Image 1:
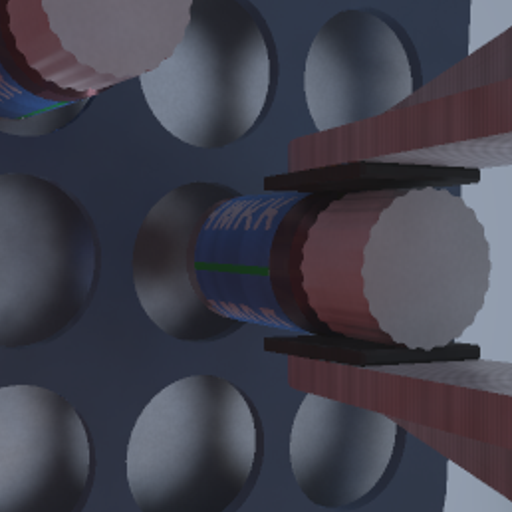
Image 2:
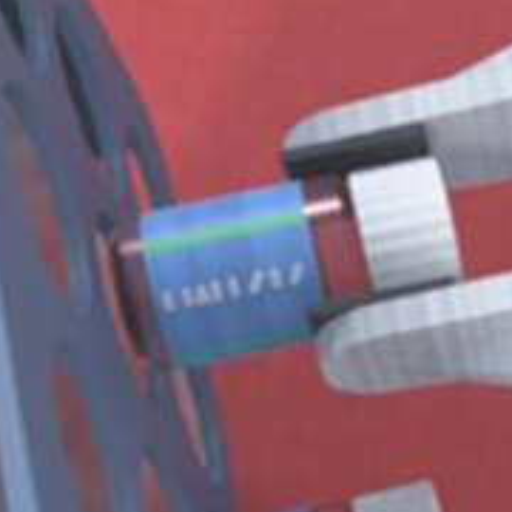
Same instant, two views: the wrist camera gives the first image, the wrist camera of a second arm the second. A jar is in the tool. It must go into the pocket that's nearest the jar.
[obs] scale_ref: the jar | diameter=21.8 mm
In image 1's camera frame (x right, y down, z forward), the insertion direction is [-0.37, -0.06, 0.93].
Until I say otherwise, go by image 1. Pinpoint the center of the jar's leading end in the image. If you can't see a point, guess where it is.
[234, 257]
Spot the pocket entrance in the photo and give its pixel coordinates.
[204, 262]
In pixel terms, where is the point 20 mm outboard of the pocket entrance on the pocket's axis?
[274, 269]
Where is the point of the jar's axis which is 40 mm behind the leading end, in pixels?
[396, 267]
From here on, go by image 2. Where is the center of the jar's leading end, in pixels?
[127, 299]
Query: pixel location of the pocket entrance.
[132, 311]
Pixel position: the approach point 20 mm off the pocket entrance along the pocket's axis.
[269, 276]
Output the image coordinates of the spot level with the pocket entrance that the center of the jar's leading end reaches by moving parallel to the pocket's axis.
[121, 301]
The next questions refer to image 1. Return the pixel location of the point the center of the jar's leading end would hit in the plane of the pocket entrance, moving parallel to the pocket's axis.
[231, 257]
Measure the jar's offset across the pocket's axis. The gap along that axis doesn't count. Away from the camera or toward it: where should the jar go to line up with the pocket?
Toward it
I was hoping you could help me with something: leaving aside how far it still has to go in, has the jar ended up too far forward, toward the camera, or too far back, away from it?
back
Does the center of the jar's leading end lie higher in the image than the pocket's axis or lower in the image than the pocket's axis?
Higher
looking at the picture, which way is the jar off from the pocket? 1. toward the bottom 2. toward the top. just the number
2
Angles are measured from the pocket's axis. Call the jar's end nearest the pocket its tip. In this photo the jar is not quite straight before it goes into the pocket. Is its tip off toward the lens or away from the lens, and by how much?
Away from the lens, 3°
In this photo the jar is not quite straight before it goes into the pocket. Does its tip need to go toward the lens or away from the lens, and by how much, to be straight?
Toward the lens, 3°
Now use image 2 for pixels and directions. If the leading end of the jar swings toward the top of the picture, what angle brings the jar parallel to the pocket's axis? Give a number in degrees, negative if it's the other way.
-2
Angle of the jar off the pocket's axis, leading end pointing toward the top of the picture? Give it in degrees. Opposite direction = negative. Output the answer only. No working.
2
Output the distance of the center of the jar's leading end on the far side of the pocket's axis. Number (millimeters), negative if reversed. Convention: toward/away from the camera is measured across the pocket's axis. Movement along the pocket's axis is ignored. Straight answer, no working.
-5.5
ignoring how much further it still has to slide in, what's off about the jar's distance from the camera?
it's too close
